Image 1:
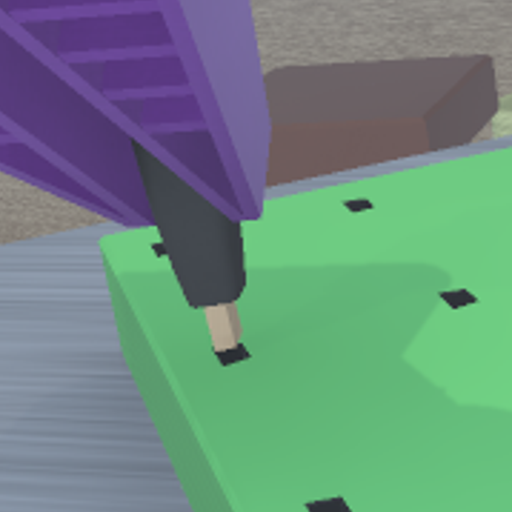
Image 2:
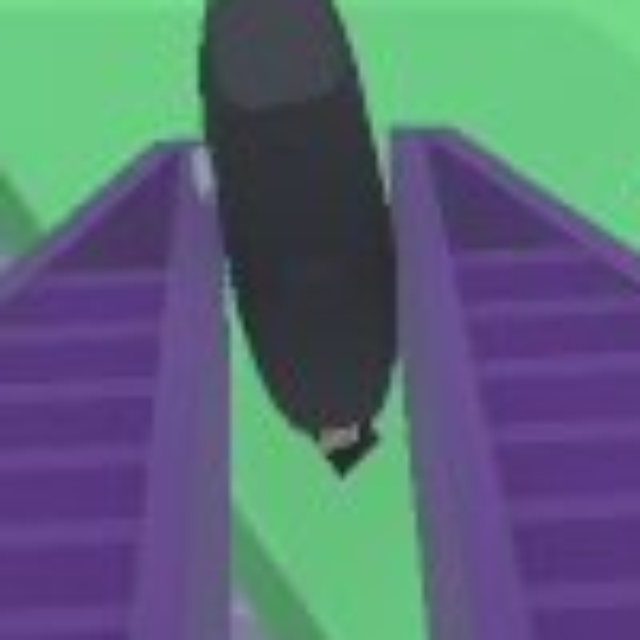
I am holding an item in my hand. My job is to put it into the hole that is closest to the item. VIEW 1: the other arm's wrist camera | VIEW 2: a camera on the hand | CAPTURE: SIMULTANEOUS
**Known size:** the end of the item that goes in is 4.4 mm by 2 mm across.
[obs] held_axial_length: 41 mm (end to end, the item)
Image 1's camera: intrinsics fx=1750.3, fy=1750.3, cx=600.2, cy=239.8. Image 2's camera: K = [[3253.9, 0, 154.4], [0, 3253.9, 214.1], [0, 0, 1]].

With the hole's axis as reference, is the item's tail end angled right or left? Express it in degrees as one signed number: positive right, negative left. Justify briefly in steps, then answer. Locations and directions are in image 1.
Tip at (229, 341)
10 mm back along its center line: (206, 247)
If it were straight, that would be at (211, 246)
The difference has a component of 5.2 px left
At about 10.62 px/mm, that's 5.2 / 10.62 = 0.5 mm
Its tail end leans asin(0.5 / 10) = 3° that way, so its tip points right
So: -3
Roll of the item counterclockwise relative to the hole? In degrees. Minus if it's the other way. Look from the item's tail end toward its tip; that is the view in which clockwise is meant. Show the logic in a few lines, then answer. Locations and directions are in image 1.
Across its tip, its midline runs from (219, 343) to (239, 340)
Matched to the hole, that would run from (219, 344) to (239, 338)
So it's rolled about 23° clockwise
So: -23
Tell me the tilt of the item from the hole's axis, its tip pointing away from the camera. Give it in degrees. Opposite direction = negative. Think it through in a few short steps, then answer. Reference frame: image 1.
If it were straight, the item would be seen about 69° from end-on
It's seen about 69° from end-on
Its tail end leans 69 - 69 = 0°
So: 0
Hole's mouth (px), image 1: (232, 353)
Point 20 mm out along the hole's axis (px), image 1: (194, 160)
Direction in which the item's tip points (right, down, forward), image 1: [0.15, 0.93, 0.34]
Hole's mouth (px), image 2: (334, 421)
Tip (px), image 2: (333, 411)
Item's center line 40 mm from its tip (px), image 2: (276, 53)
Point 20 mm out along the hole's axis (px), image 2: (327, 255)
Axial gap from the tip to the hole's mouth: 1.3 mm
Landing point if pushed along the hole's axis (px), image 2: (334, 421)
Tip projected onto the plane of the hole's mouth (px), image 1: (231, 353)
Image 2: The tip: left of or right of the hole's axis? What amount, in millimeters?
0.0 mm
